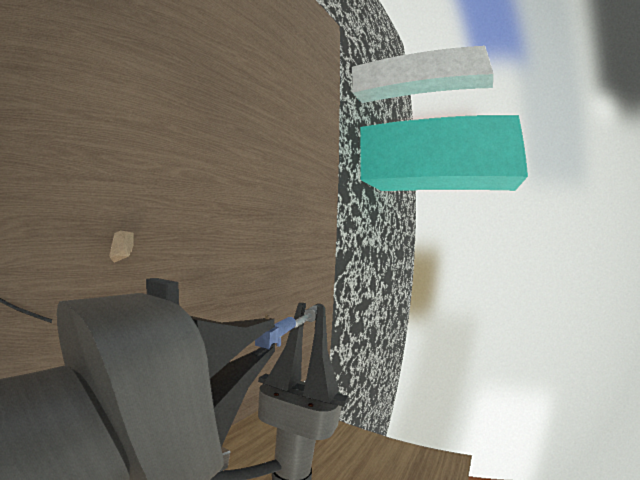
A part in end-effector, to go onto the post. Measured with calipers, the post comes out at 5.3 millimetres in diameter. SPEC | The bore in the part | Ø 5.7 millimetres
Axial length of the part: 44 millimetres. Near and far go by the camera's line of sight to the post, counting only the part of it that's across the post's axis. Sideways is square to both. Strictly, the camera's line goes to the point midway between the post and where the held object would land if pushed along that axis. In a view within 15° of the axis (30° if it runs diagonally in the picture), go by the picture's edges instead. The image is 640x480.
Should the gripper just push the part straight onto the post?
No. Shift the part 2.9 mm down in the image and 1.5 mm closer to the camera. Then guide it straight on.

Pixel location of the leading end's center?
x=290, y=322

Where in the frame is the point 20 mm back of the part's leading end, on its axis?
x=279, y=329

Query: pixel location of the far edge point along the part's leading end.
x=286, y=324

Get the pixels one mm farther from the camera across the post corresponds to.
1.1

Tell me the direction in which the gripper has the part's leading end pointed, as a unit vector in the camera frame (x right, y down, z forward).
[0.32, 0.05, 0.95]

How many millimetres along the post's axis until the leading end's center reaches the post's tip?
0.3 mm

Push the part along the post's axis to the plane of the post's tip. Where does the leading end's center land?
x=290, y=322

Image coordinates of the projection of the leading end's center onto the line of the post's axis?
x=293, y=324
